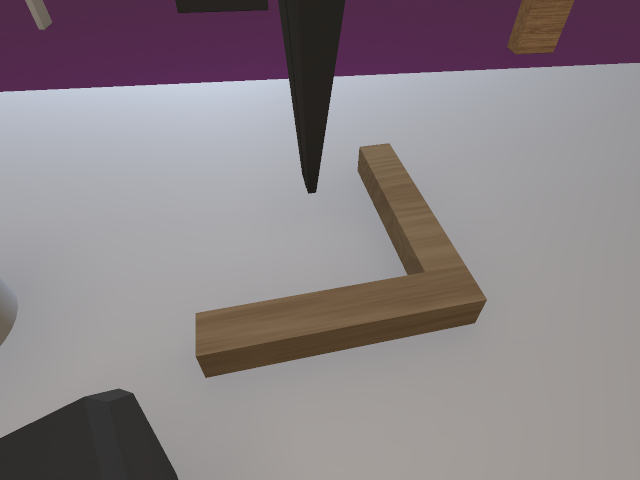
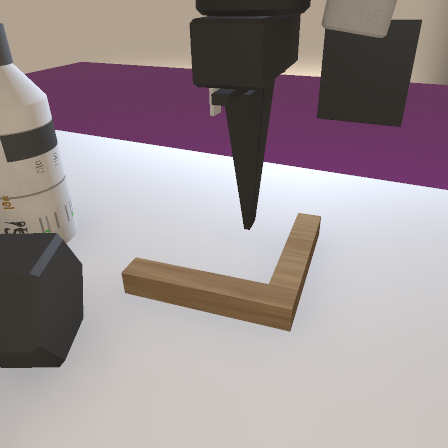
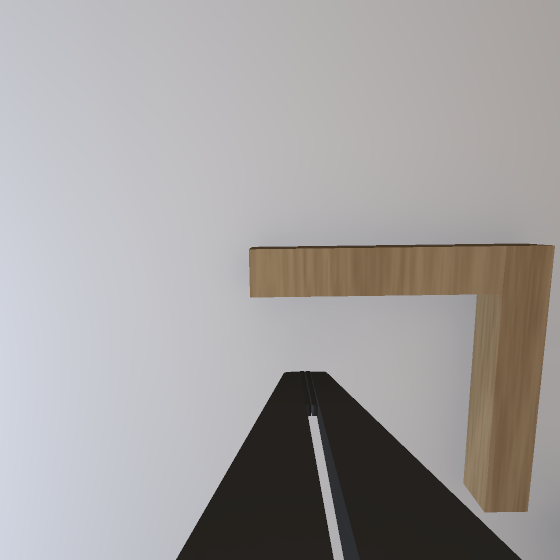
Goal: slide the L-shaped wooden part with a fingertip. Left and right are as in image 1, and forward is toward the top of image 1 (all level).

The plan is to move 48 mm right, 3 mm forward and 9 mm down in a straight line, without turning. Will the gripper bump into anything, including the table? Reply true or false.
true
